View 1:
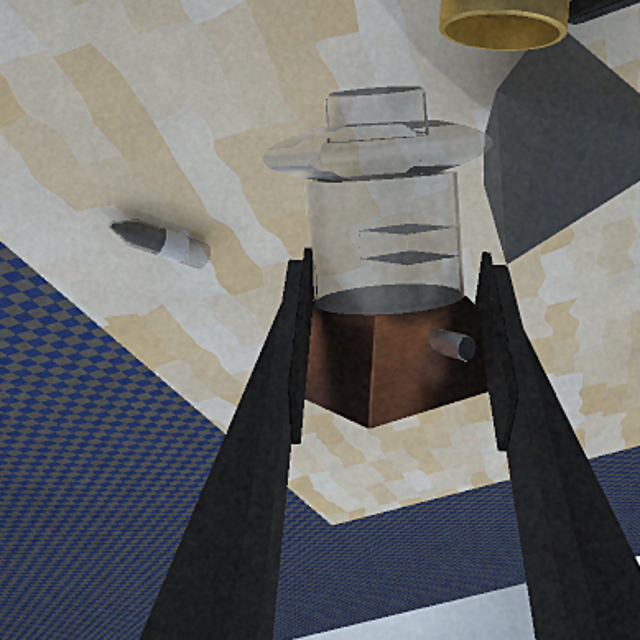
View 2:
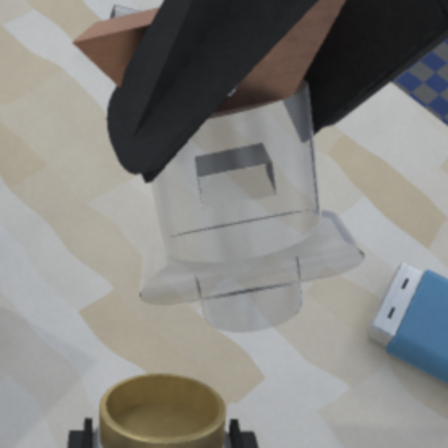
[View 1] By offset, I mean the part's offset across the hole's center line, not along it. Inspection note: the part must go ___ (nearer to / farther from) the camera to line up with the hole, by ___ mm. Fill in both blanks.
Nearer to, 1 mm

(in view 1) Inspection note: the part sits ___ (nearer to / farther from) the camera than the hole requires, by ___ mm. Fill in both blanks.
Farther from, 1 mm

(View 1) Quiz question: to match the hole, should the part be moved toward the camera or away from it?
Toward it

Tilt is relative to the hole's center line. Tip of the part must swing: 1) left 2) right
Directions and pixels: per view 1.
2

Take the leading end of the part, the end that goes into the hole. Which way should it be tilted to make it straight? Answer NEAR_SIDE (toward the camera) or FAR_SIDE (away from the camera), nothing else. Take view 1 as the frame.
FAR_SIDE

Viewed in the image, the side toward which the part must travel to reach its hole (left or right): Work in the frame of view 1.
Right
